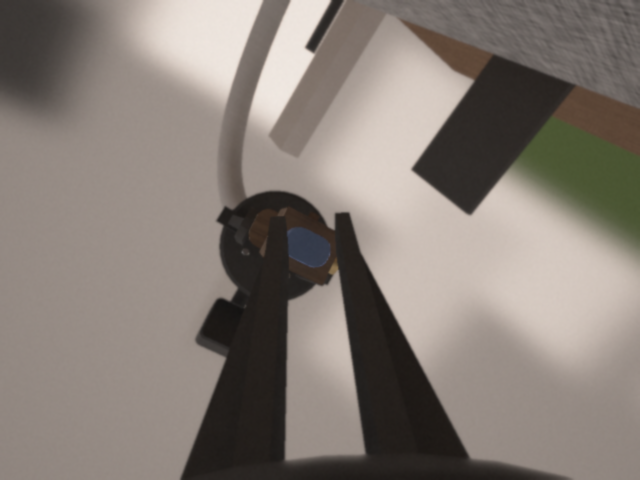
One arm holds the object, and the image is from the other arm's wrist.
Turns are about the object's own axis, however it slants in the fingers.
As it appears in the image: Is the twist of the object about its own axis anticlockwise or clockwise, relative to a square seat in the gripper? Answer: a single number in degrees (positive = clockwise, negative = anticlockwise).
-4
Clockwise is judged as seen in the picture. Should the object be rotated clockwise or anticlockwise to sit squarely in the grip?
clockwise
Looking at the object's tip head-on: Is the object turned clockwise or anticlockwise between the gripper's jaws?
anticlockwise
